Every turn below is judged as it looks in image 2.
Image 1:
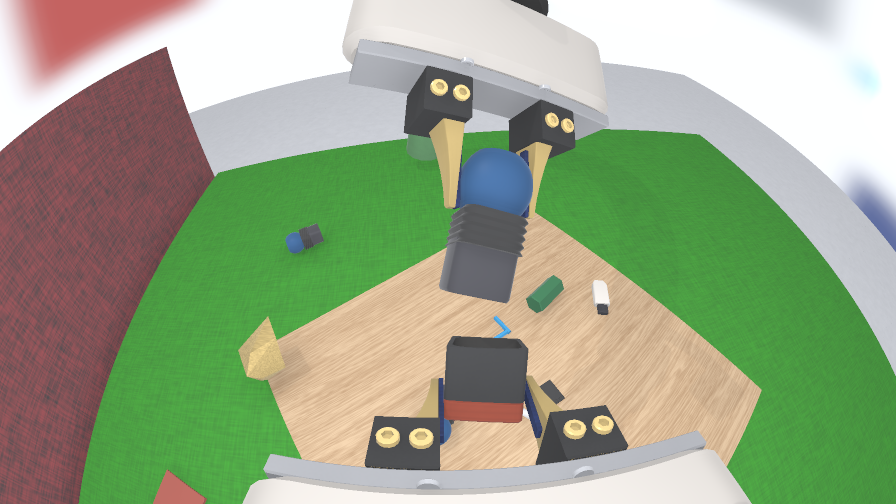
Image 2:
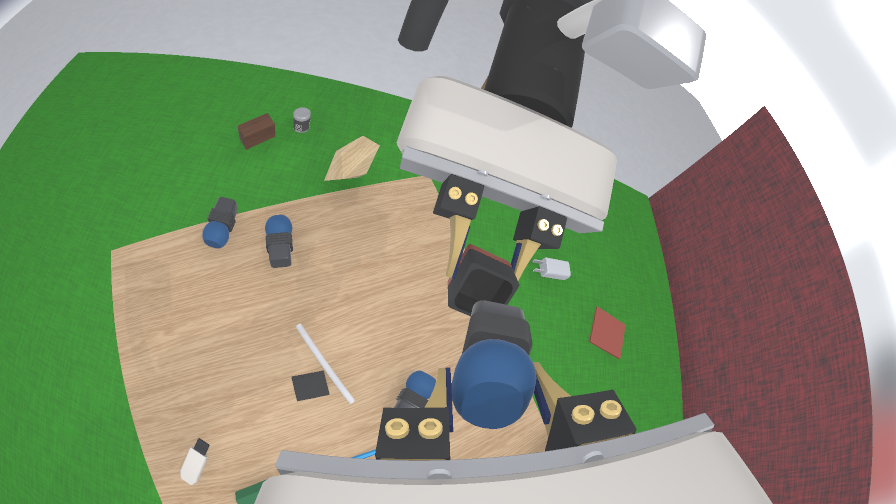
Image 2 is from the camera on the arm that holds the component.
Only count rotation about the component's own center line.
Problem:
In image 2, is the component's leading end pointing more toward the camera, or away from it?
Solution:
Away
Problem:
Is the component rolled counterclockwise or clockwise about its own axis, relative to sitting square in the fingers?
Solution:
Clockwise
